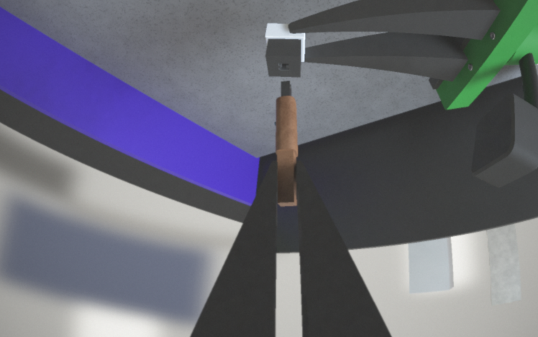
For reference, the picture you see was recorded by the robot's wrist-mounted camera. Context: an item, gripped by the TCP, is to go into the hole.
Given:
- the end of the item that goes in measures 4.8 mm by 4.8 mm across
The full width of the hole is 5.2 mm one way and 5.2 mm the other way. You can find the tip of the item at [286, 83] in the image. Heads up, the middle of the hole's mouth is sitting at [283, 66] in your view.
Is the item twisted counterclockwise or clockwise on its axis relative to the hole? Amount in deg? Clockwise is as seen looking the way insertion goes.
Unclear from this view: probably between 28° clockwise and 14° counterclockwise. A closer look or another angle would help.
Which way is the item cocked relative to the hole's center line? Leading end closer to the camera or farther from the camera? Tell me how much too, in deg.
Farther, 1°
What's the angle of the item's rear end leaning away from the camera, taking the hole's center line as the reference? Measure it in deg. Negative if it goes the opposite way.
-1
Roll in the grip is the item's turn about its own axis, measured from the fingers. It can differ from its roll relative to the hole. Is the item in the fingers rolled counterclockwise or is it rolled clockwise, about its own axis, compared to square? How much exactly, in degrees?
Hard to tell from this view: somewhere between 8° clockwise and 34° counterclockwise. A closer look or another angle would help.
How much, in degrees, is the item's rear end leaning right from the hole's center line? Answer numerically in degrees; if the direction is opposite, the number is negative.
5
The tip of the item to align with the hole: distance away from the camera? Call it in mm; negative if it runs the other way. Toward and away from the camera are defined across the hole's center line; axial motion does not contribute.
-1
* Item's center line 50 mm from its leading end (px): [287, 175]
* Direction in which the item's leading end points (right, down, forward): [0.00, -0.92, 0.38]
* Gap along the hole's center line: 10 mm
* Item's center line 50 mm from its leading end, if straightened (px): [277, 175]
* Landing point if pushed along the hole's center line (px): [287, 68]
